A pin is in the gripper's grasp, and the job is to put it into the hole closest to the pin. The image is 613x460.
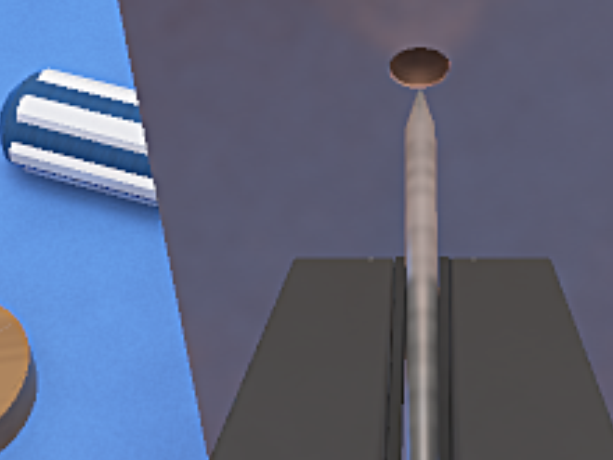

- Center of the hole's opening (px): (419, 68)

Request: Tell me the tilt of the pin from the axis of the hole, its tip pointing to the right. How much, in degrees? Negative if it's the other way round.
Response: 1

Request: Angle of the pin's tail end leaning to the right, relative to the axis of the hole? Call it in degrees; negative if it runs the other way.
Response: -1
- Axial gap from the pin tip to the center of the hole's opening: 1.4 mm
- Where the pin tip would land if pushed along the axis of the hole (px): (419, 76)
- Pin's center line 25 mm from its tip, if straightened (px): (430, 423)

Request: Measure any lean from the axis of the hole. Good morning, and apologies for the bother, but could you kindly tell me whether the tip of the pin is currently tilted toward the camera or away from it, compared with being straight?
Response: Toward

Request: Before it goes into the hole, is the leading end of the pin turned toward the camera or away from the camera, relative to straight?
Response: toward
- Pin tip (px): (420, 91)
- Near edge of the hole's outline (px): (418, 48)

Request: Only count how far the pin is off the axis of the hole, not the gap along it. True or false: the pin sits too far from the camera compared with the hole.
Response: True

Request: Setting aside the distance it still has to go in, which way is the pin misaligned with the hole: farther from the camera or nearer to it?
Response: Farther
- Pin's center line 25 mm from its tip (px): (423, 431)
